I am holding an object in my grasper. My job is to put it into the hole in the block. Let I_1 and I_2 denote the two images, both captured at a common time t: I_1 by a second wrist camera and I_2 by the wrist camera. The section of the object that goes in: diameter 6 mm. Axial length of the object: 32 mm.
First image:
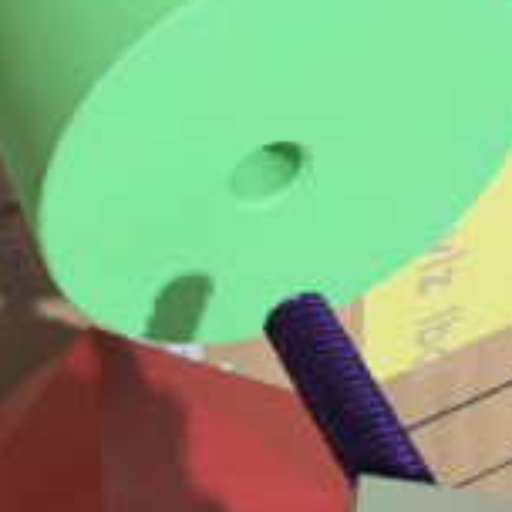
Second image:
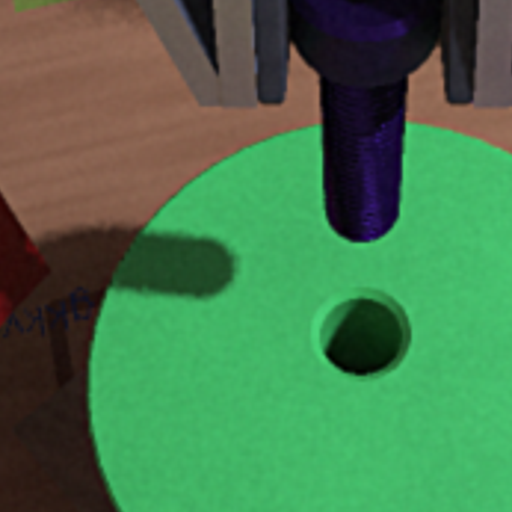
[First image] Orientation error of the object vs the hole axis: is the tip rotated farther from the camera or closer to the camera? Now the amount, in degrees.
farther, 1°
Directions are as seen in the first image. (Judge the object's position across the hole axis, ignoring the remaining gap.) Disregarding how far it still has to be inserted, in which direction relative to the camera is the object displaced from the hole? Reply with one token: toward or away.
toward
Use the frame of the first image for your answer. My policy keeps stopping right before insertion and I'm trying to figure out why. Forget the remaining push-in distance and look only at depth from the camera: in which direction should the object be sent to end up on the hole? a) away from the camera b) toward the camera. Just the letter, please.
a
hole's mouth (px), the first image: [269, 177]
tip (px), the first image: [294, 314]
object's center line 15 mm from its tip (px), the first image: [377, 457]
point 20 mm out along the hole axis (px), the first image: [370, 344]
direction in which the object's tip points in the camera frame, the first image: [-0.43, -0.59, 0.69]
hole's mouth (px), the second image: [360, 333]
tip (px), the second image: [361, 210]
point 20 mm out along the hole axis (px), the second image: [360, 242]
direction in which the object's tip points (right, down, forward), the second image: [-0.01, 0.51, 0.86]
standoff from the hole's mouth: 15.3 mm
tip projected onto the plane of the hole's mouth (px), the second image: [361, 282]
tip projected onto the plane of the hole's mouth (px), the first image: [221, 185]
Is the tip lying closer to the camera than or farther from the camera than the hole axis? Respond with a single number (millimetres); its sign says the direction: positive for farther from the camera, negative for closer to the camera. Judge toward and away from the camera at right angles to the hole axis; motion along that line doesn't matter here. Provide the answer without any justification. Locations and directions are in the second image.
4.8
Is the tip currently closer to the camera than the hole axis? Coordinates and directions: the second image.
no
